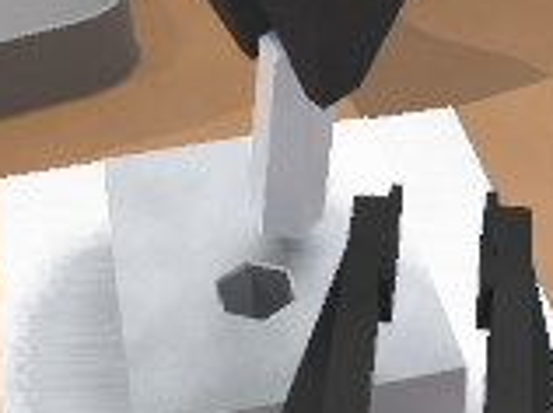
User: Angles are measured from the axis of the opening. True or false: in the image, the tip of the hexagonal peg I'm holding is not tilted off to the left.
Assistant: False
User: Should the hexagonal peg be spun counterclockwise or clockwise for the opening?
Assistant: Clockwise
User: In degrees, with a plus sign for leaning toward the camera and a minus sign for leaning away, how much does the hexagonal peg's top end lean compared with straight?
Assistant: +5°
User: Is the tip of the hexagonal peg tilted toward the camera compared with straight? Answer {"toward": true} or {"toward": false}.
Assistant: {"toward": false}
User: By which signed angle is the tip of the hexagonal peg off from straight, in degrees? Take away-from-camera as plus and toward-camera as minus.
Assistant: +5°
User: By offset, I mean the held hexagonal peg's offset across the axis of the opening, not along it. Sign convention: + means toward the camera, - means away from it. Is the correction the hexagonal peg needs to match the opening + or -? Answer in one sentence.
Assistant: The correction is +.
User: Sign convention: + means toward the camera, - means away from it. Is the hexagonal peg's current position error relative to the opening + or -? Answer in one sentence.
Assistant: The error is -.
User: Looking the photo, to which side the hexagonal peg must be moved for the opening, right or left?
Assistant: Left
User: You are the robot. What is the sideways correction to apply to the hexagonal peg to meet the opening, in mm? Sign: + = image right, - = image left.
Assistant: -4.8 mm
